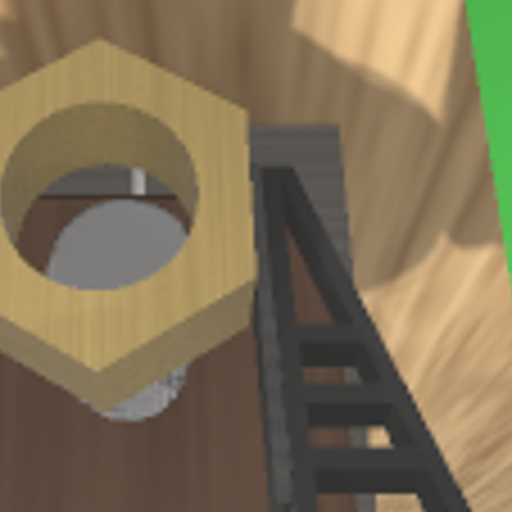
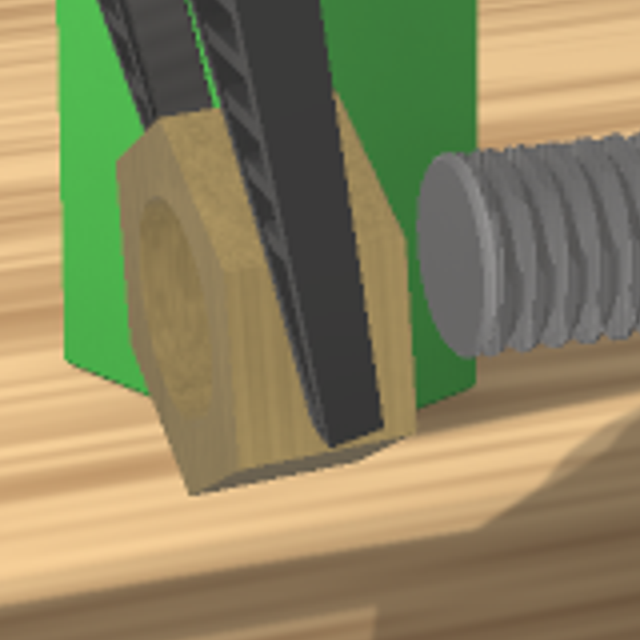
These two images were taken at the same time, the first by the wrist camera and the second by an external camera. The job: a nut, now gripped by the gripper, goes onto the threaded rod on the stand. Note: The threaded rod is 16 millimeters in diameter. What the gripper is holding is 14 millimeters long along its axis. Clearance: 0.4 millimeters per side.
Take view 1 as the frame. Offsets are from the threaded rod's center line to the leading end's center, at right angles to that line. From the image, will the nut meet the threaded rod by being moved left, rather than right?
No
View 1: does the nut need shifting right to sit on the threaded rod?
yes
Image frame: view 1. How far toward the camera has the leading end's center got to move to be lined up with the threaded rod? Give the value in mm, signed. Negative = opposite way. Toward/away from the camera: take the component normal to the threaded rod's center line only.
0.0
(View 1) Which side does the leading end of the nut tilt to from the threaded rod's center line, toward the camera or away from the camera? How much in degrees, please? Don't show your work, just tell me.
toward, 4°
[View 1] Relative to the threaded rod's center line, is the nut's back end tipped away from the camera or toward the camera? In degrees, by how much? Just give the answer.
away, 4°
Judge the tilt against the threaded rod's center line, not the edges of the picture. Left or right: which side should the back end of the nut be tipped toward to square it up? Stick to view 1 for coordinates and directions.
Right
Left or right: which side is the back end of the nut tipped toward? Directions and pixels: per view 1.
Left
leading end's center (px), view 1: [105, 248]
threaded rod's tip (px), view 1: [125, 273]
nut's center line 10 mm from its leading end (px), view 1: [100, 208]
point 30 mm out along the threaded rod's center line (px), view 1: [125, 169]
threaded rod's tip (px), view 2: [449, 256]
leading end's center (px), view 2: [349, 276]
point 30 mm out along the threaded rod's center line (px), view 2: [62, 301]
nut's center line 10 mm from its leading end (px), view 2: [221, 301]
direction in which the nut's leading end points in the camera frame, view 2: [0.95, -0.15, 0.29]
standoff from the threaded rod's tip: 8.5 mm
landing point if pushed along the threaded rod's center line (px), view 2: [457, 264]
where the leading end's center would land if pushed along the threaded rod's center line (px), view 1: [107, 273]
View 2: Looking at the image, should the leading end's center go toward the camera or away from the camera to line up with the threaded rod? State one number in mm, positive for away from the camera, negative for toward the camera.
1.7
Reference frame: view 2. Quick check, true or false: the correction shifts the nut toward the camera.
False
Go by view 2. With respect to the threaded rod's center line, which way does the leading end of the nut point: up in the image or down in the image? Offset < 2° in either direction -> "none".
up
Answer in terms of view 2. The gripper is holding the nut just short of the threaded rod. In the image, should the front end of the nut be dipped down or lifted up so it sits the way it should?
down
